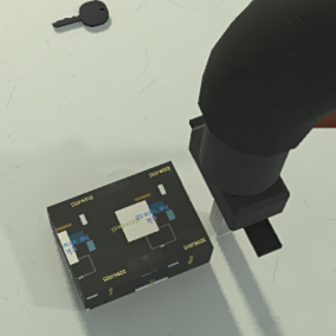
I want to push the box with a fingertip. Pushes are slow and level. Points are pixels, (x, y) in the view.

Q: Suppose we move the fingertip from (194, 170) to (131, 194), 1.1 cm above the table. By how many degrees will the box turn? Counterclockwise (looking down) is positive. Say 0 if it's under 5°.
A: 20
